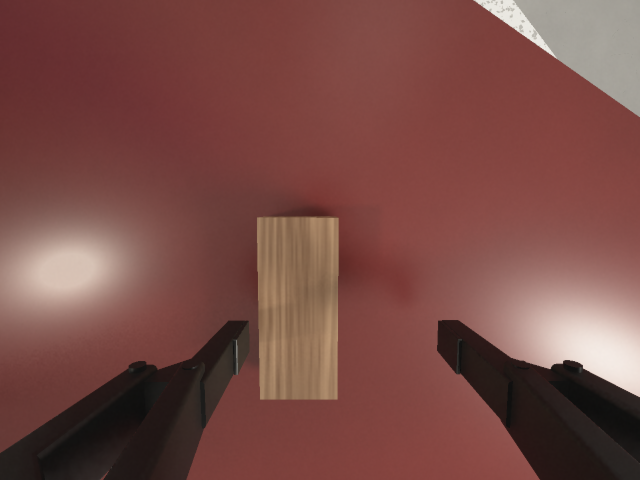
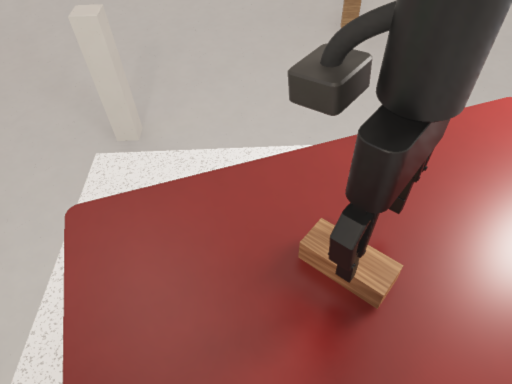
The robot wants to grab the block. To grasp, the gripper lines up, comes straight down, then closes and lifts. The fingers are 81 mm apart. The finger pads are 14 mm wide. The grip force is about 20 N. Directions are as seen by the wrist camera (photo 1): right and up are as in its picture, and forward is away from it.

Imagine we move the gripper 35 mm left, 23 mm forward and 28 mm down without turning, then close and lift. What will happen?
It's held firmly, and lifts cleanly.

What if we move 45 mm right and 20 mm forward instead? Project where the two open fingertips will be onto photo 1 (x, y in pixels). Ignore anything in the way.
(348, 323) and (512, 323)

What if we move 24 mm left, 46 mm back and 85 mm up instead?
(129, 85) and (413, 84)

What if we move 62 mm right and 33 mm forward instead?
(378, 317) and (529, 317)

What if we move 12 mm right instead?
(276, 335) and (464, 334)

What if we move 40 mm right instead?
(342, 335) and (530, 335)
